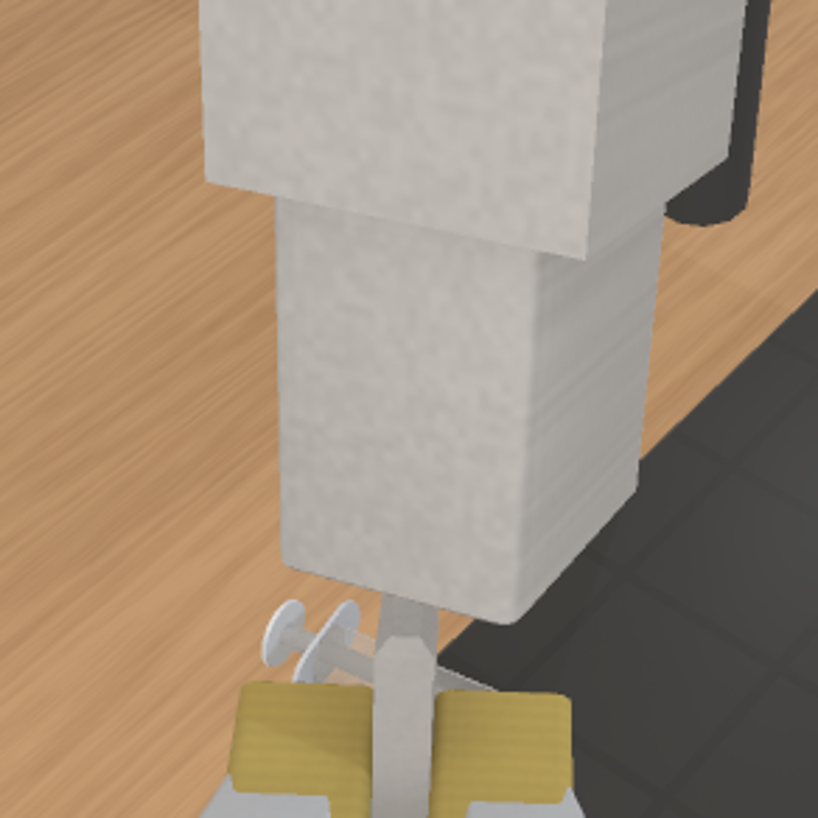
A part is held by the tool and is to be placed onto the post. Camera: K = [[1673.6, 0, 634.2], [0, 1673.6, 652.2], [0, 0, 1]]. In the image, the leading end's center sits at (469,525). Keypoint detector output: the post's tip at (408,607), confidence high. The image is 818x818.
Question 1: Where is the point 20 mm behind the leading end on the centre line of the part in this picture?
(483,218)
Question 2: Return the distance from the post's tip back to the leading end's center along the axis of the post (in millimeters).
10.9 mm
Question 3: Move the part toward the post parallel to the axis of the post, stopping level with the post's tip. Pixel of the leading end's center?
(462,669)
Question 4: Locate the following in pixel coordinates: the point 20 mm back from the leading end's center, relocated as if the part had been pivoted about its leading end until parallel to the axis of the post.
(483,218)
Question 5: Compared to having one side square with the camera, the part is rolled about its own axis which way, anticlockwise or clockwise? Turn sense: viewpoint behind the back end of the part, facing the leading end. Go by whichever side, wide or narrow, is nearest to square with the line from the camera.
Clockwise
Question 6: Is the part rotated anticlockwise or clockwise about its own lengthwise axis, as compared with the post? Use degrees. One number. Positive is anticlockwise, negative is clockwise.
-23.7
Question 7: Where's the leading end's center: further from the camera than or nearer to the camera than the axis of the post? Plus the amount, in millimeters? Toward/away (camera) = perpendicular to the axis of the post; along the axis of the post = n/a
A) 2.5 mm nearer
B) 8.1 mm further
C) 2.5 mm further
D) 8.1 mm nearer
D
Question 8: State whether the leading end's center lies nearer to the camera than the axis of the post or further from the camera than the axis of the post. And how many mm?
Nearer, 8.1 mm
